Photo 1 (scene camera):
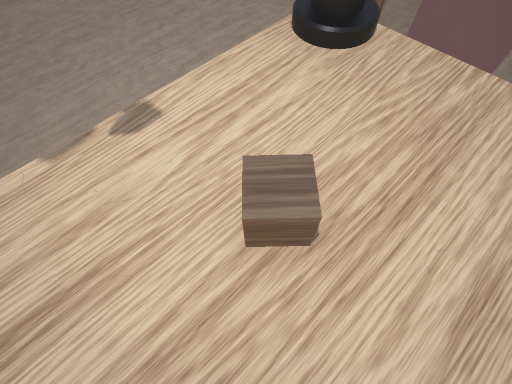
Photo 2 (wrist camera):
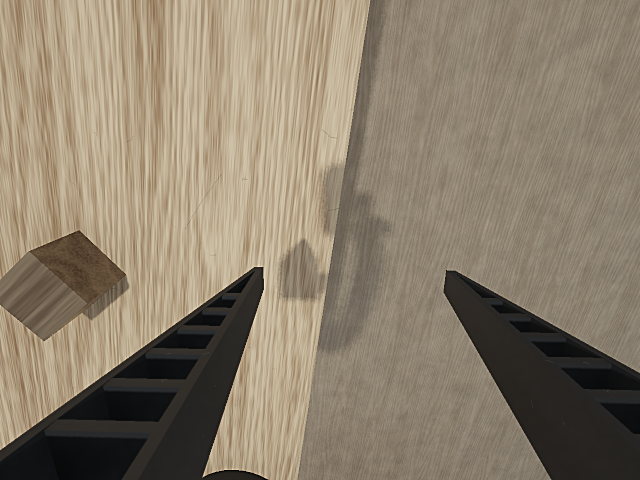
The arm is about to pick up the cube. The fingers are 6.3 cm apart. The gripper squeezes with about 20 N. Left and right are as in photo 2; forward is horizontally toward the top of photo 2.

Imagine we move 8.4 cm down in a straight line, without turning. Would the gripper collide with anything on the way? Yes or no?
No
